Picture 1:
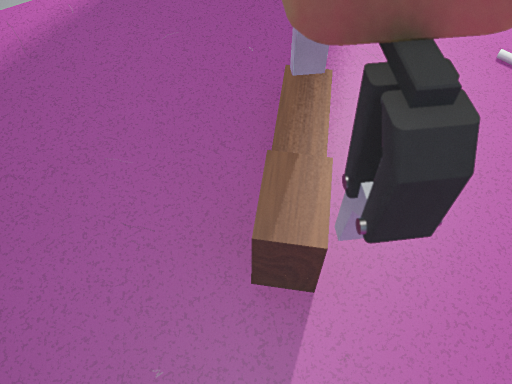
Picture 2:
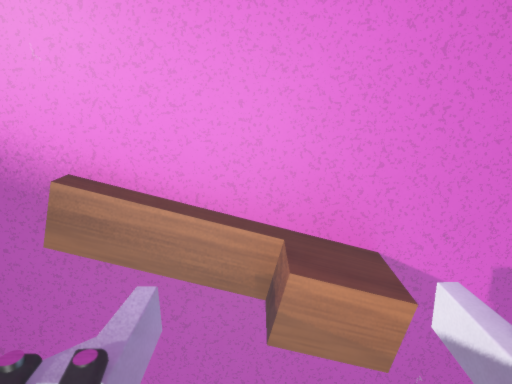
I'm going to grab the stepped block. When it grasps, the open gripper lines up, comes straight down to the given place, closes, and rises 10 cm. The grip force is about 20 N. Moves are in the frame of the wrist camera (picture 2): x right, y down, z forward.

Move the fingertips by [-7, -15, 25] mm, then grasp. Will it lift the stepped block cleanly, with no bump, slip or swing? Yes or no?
No
